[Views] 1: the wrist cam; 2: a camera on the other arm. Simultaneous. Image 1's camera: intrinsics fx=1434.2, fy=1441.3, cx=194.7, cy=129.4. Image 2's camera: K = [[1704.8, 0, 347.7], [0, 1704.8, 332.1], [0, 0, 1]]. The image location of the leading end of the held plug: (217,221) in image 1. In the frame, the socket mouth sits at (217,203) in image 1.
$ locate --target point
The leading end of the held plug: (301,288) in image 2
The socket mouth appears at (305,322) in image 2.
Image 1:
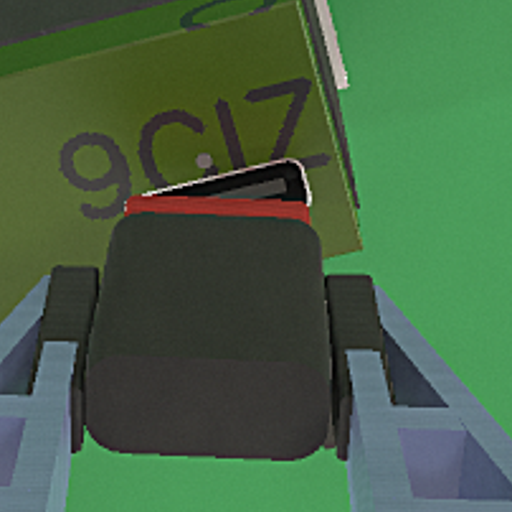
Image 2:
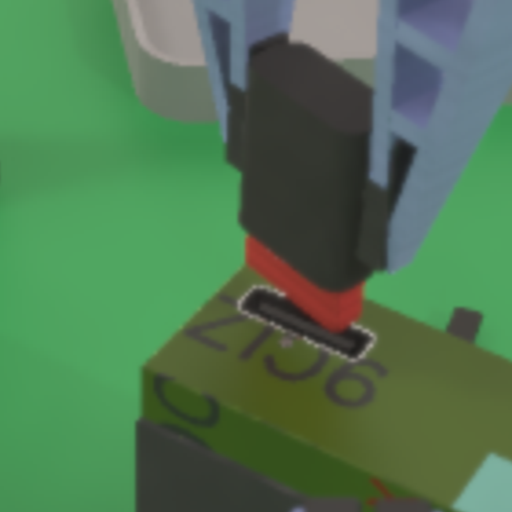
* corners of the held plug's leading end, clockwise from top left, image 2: (240,260), (270,244), (364,317), (334,335)
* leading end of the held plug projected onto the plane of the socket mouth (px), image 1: (217,190)
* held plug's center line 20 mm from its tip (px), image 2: (311,191)
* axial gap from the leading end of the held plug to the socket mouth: 8 mm
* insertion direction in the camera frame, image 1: [0.01, -0.41, 0.91]
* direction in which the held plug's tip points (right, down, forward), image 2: [-0.09, 0.72, 0.69]
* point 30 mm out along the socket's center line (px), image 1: (217,333)
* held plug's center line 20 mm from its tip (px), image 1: (212,304)
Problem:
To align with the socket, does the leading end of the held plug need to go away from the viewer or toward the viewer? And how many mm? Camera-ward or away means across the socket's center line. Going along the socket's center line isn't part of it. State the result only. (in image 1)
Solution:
away, 2 mm
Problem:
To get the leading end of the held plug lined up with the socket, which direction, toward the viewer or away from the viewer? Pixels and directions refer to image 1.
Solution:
away
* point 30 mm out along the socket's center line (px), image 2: (321,175)
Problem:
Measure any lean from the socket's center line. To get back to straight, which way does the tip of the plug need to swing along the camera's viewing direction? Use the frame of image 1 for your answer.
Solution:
Toward the camera
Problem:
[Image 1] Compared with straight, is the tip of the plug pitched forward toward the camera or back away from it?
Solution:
The tip is pitched back away from the camera.
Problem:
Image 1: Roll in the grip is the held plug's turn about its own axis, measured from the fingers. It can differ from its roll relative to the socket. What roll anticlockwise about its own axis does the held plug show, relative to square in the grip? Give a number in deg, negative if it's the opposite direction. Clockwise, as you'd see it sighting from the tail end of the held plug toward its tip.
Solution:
0
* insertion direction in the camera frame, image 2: [-0.09, 0.74, 0.66]
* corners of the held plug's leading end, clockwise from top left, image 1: (126,193), (310,200), (307,249), (125,242)
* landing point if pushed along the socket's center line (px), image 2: (297,327)
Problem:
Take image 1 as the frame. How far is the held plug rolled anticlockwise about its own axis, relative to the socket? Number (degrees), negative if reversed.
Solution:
-17
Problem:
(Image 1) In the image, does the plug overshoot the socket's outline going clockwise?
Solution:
Yes.
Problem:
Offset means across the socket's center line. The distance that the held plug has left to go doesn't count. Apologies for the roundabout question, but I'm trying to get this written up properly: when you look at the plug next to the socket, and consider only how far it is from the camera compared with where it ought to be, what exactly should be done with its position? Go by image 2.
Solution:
Move it farther from the camera
